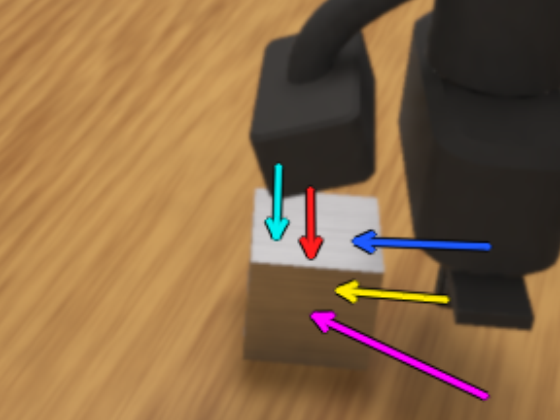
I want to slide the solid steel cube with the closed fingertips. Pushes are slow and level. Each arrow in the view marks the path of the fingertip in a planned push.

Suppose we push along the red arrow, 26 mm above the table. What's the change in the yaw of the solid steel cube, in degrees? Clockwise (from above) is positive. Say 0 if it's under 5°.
0
